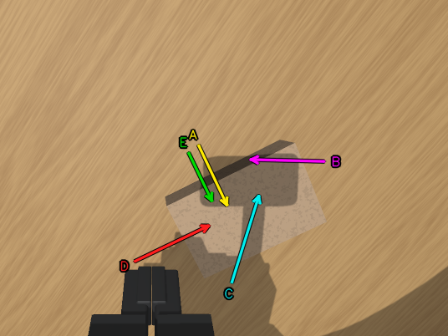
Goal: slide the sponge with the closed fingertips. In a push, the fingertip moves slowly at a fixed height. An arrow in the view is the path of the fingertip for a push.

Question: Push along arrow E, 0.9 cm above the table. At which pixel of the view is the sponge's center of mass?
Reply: [242, 208]

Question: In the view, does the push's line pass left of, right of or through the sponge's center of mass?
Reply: Left of it

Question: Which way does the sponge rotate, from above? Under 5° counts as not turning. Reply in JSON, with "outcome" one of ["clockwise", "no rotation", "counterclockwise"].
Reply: {"outcome": "counterclockwise"}
